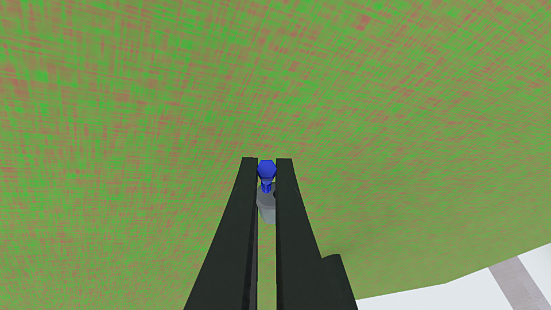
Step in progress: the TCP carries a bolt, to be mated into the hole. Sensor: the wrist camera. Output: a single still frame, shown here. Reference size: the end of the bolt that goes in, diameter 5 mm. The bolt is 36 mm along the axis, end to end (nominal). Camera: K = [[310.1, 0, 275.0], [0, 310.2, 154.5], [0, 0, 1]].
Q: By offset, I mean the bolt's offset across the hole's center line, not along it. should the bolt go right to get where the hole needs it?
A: yes

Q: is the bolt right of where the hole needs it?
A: no

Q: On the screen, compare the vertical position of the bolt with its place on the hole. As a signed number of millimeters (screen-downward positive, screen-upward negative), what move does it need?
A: +2 mm

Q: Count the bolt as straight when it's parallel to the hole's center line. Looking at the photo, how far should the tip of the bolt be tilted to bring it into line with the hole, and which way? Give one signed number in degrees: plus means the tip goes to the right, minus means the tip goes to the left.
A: 2.0°
